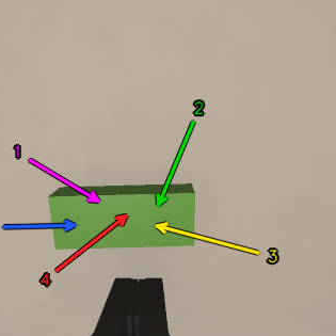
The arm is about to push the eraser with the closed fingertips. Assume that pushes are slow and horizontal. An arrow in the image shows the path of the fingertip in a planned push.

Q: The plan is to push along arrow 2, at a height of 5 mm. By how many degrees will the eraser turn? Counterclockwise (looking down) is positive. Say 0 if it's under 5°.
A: -18
